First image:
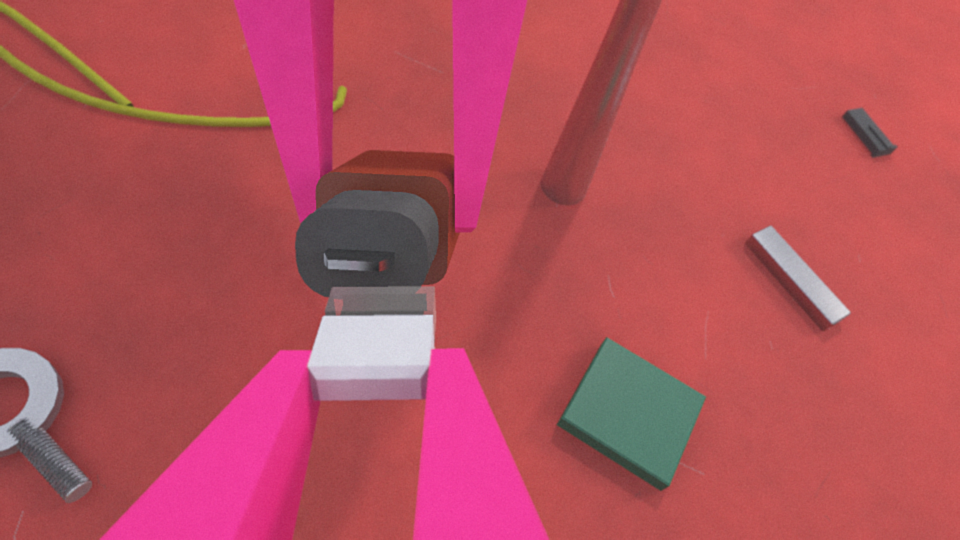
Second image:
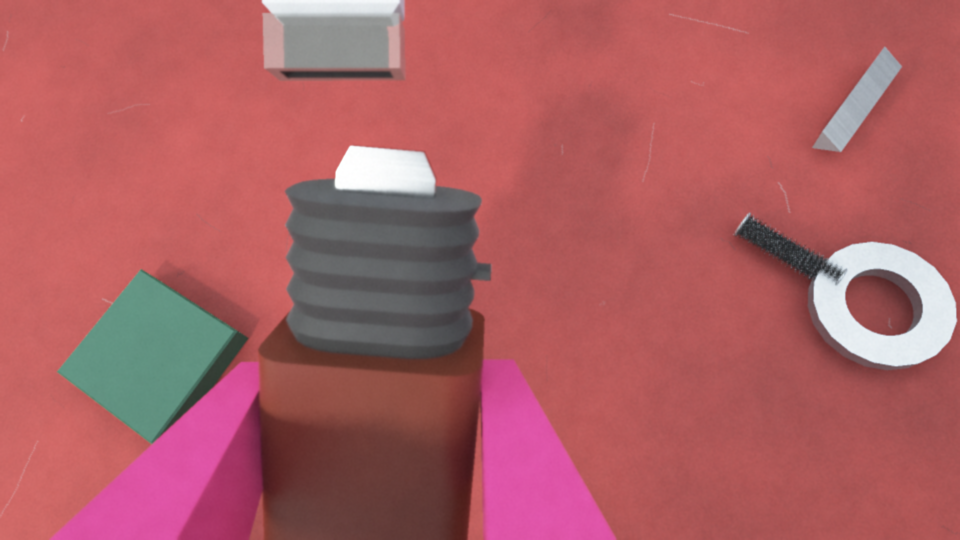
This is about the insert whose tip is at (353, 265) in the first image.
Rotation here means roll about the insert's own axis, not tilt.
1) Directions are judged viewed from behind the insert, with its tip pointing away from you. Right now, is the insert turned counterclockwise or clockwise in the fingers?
counterclockwise

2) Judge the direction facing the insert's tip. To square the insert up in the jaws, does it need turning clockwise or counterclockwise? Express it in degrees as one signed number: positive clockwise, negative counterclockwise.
-2

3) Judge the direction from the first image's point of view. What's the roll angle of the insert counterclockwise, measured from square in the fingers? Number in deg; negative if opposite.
-2

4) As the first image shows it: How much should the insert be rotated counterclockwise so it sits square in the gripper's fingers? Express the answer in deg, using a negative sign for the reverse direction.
+2
